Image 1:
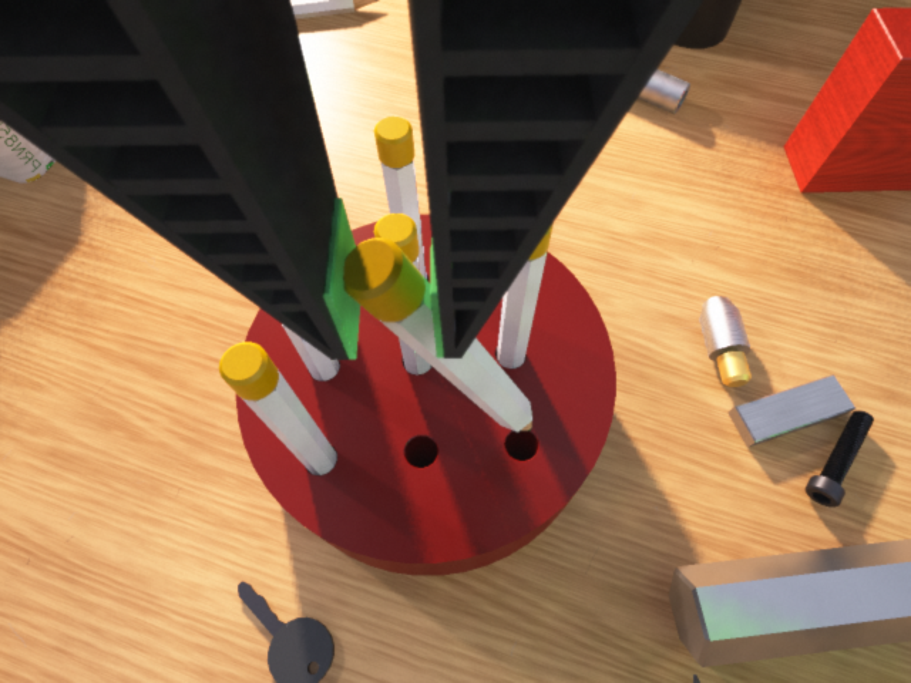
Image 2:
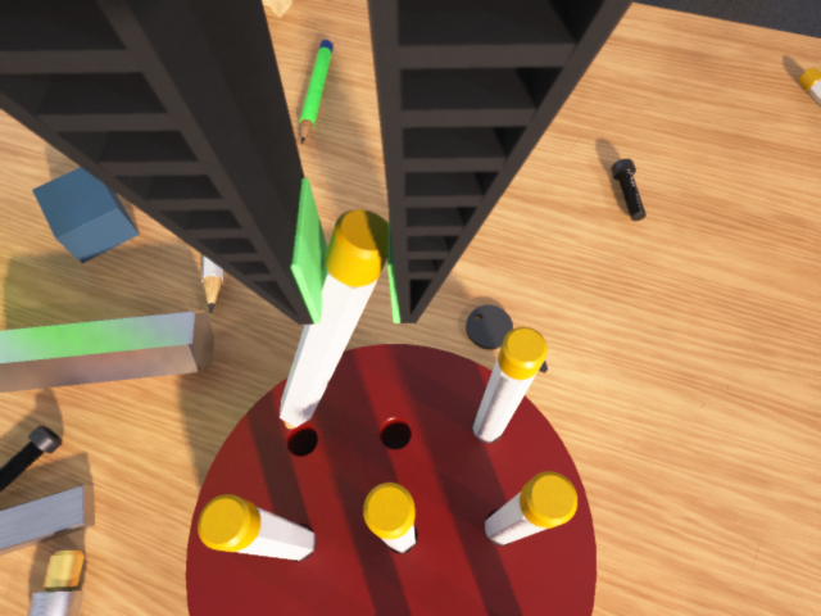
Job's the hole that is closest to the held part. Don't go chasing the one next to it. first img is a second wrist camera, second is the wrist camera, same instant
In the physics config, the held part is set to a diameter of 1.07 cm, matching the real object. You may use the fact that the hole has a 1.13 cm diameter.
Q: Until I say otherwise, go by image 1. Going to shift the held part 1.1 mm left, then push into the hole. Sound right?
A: Not yet. Swing the held part's top 16° right and 10° farther from the camera, pivoting on its lower end. Then make that move, and push it straight in.
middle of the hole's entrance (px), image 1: (521, 444)
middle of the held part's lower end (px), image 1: (530, 428)
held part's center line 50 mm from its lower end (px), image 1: (483, 381)
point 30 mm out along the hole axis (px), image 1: (530, 414)
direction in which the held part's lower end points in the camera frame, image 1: [0.33, 0.36, 0.87]
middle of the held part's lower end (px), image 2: (288, 428)
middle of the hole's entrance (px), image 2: (302, 440)
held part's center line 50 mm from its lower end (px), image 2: (311, 368)
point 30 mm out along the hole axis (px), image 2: (283, 418)
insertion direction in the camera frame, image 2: [0.01, 0.46, 0.89]
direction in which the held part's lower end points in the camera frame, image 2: [-0.31, 0.50, 0.81]
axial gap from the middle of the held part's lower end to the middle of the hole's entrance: 17.3 mm
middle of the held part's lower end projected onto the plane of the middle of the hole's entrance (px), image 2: (299, 439)
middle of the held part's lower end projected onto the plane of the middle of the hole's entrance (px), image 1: (525, 444)

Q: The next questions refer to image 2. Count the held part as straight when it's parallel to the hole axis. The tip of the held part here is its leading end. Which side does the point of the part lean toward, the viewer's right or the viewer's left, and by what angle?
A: The viewer's left, 19°

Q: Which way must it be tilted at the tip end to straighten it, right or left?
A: right
